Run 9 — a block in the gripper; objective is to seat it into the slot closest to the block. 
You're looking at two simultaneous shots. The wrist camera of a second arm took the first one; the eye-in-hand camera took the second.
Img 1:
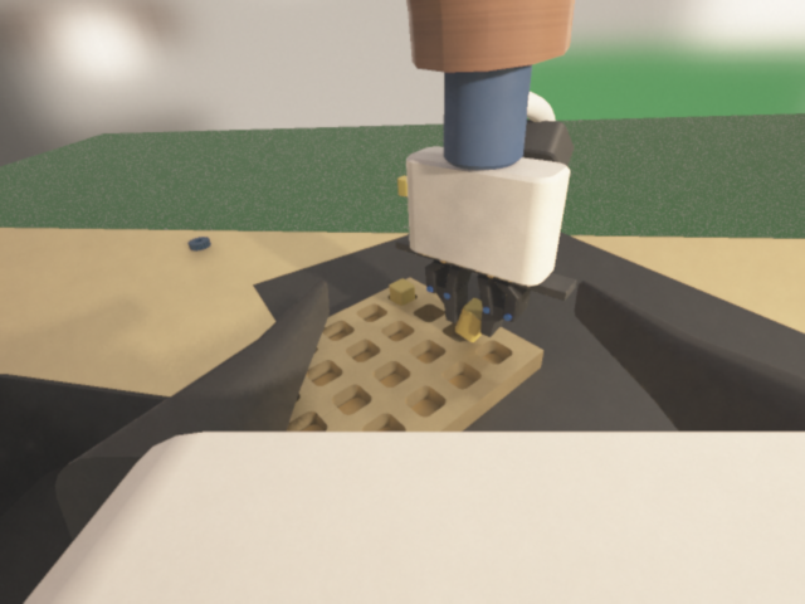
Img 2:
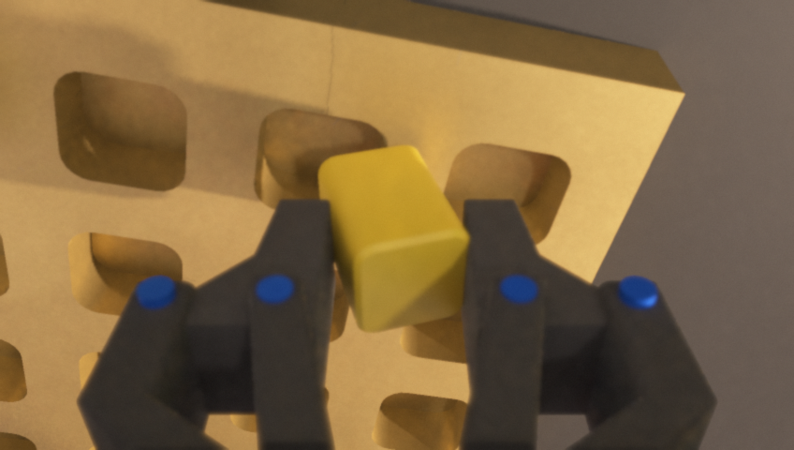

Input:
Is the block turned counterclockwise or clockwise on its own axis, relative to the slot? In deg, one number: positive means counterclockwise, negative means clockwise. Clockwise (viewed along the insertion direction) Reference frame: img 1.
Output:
11

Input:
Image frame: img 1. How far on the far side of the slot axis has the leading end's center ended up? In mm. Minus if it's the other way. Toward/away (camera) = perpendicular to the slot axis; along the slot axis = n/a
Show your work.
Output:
Img 1: leading end at (468, 331), slot at (459, 331)
Img 2: leading end at (369, 191), slot at (318, 167)
Let g be the gap along the axis, d the offset away from img 1's camera, and s the offset to the right in img 1
s ≈ 7.1 mm
In img 1 it looks 0.1 mm out along the axis: 0.79 g + 0.62 d - 0.01 s = 0.1
In img 2 it looks 2.6 mm out along the axis: 0.56 g - 0.62 d - 0.54 s = 2.6
Solving: g = 4.9 mm, d = -6.0 mm
Final answer: -6.0

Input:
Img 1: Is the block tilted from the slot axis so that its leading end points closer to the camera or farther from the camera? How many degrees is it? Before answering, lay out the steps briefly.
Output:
Leading end at (468, 331)
20 mm back along its center line: (476, 313)
If it were straight, that would be at (469, 309)
The difference has a component of 2.4 px closer to the camera
At about 0.81 px/mm, that's 2.4 / 0.81 = 3.0 mm
Its back end leans asin(3.0 / 20) = 9° that way, so its leading end points farther from the camera
Final answer: farther, 9°

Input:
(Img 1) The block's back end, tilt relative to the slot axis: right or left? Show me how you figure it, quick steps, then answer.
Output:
Leading end at (468, 331)
20 mm back along its center line: (476, 313)
If it were straight, that would be at (469, 309)
The difference has a component of 7.1 px right
At about 1.41 px/mm, that's 7.1 / 1.41 = 5.0 mm
Its back end leans asin(5.0 / 20) = 14° that way, so its leading end points left
Final answer: right

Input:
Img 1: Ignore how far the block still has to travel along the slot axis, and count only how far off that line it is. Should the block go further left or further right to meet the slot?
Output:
left
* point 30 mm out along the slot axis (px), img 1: (460, 298)
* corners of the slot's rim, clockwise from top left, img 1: (439, 331), (458, 319), (479, 331), (460, 344)
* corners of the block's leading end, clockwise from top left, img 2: (321, 159), (414, 144), (412, 219), (326, 235)
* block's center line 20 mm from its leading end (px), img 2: (404, 265)
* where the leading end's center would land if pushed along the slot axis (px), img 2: (370, 175)
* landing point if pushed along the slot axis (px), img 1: (468, 336)

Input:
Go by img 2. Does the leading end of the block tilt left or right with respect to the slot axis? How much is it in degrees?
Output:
left, 17°

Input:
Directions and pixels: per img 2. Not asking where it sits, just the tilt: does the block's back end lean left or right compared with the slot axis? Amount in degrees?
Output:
right, 17°
